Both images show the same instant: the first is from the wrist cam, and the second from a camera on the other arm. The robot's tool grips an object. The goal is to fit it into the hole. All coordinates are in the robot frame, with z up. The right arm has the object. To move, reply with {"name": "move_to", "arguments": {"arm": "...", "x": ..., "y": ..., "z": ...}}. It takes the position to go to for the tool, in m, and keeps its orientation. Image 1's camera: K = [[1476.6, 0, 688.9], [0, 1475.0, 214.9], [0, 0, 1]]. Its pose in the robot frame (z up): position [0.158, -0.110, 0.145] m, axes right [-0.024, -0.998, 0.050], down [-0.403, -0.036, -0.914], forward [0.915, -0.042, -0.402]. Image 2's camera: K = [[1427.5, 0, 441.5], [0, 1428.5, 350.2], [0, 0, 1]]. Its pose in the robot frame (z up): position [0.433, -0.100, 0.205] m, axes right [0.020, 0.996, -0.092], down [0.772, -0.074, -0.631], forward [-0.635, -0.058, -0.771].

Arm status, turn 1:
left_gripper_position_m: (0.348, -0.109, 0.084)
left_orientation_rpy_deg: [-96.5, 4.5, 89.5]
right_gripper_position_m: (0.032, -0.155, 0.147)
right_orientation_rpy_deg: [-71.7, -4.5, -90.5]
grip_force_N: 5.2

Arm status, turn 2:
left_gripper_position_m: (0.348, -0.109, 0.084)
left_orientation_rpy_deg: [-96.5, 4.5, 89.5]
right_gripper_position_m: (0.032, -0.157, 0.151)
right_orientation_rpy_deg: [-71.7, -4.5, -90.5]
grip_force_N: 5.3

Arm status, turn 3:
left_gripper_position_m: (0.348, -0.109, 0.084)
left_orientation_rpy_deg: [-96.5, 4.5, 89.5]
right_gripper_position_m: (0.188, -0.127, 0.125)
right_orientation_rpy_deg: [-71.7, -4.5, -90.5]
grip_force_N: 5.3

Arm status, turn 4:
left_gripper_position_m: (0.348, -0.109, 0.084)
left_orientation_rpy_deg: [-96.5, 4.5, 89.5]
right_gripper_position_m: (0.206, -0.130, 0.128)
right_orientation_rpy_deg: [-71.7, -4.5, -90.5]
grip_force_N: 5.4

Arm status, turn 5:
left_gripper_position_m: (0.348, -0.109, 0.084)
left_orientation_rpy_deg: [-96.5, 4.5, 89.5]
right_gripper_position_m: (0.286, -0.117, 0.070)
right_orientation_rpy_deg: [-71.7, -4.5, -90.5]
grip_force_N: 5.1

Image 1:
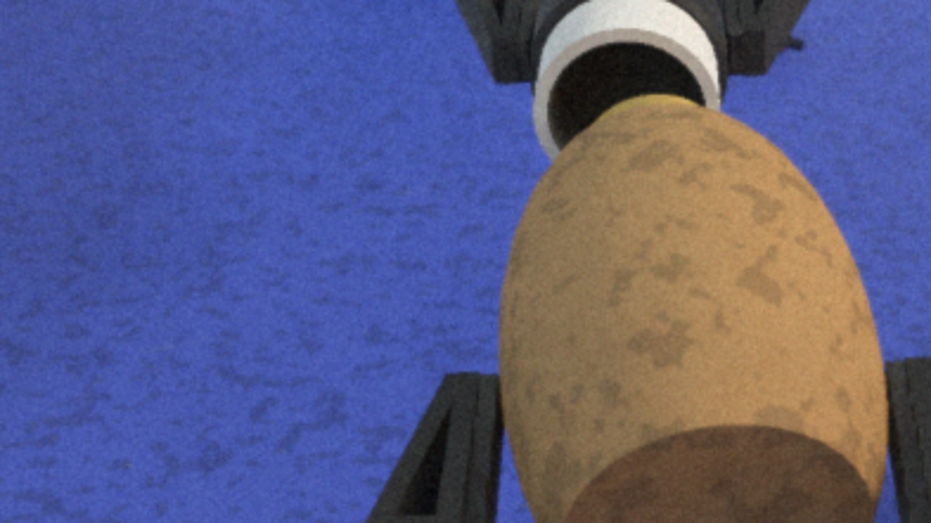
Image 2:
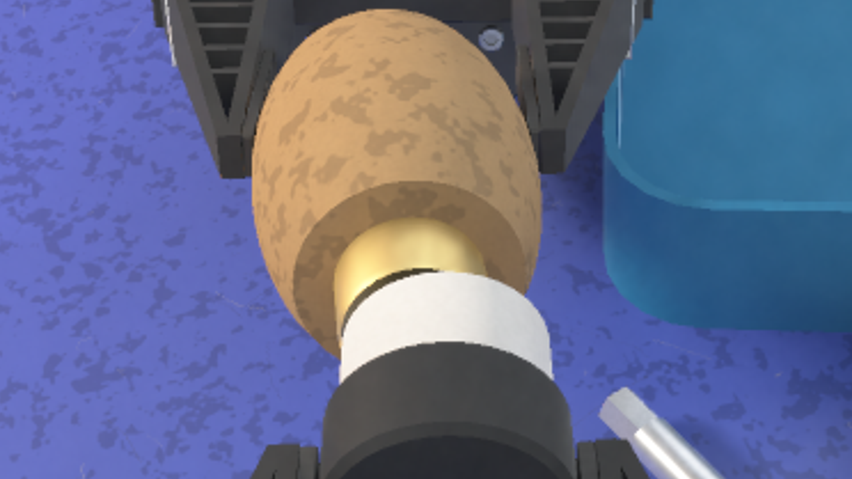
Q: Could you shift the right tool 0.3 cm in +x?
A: {"name": "move_to", "arguments": {"arm": "right", "x": 0.289, "y": -0.117, "z": 0.070}}
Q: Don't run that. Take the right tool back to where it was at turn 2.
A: {"name": "move_to", "arguments": {"arm": "right", "x": 0.032, "y": -0.157, "z": 0.151}}
